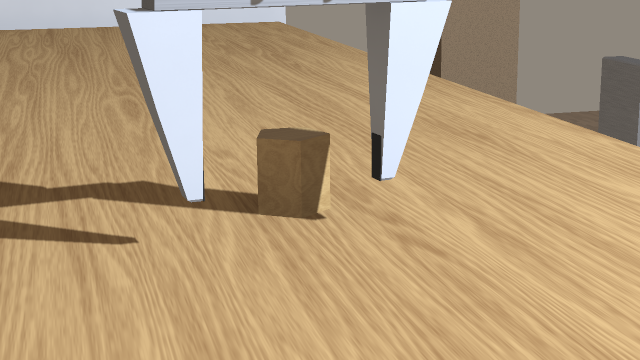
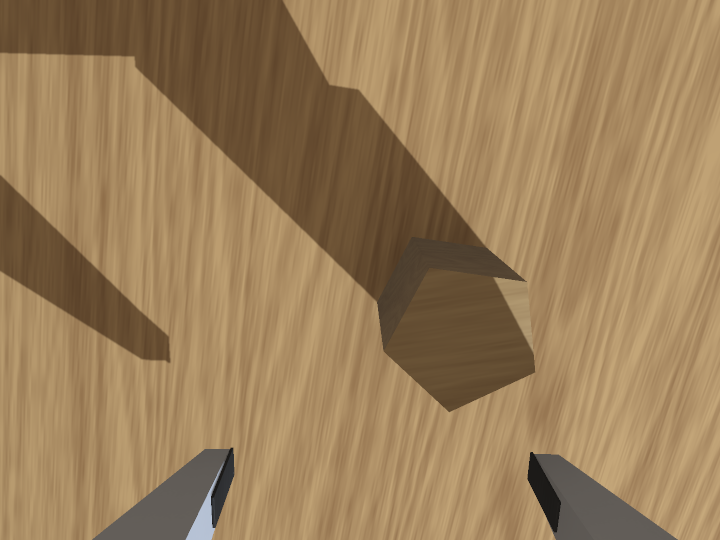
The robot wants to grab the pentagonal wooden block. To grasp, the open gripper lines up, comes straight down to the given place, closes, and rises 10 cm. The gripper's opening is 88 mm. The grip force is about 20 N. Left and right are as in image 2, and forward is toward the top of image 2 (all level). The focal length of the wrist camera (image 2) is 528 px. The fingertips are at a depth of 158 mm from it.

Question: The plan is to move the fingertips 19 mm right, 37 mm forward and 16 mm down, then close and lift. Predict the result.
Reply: It's held firmly, and lifts cleanly.

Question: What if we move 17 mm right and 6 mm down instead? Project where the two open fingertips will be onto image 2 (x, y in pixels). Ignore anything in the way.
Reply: (292, 448) and (575, 452)
